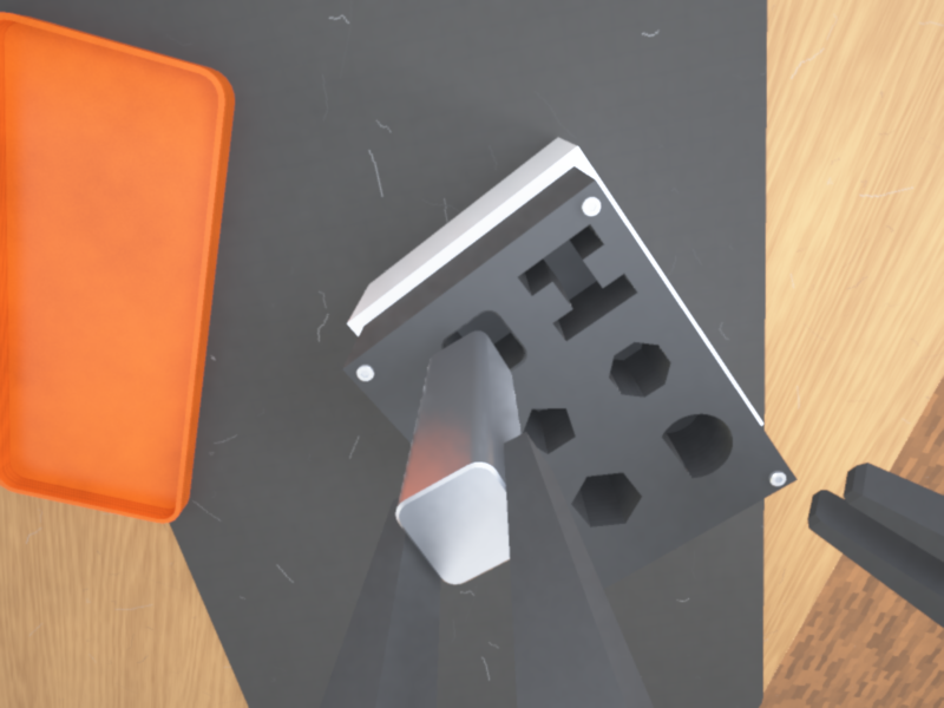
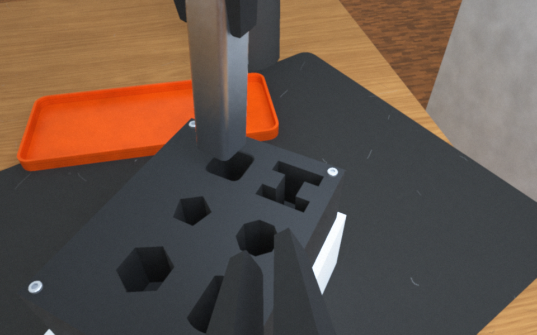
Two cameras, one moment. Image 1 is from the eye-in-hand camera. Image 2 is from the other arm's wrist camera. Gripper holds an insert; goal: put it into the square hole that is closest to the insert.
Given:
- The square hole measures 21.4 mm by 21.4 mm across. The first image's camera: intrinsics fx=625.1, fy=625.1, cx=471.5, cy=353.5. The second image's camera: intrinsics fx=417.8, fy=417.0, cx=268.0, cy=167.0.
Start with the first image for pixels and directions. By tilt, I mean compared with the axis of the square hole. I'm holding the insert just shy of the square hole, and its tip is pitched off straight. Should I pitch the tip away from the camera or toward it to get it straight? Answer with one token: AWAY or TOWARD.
TOWARD
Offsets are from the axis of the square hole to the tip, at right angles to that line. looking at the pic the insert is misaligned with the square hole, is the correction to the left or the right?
to the right
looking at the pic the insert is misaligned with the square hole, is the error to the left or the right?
to the left
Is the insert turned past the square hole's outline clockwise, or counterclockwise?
clockwise
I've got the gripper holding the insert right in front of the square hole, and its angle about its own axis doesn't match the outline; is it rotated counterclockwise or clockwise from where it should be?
It's rotated 6° clockwise from where it should be.
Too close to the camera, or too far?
Too far.
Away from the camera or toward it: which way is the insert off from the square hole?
away
